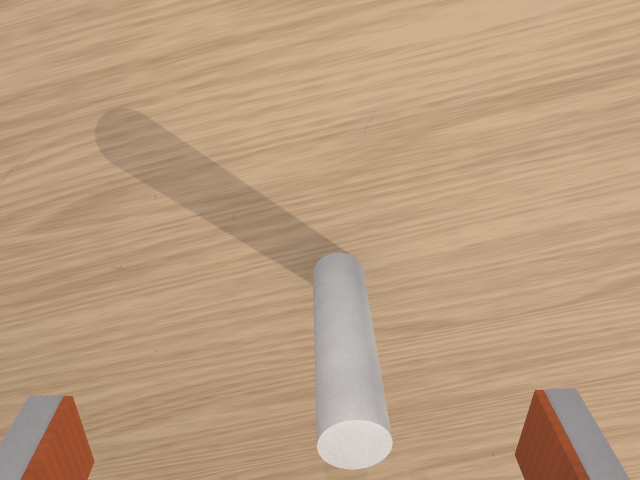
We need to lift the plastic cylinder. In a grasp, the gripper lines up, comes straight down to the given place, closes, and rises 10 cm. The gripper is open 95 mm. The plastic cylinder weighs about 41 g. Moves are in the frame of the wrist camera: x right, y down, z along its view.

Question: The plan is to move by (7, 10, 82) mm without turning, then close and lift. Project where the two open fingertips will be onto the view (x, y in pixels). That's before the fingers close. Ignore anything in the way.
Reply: (202, 376) and (455, 373)

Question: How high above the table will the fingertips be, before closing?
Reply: 65 mm

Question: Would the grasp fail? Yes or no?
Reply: No
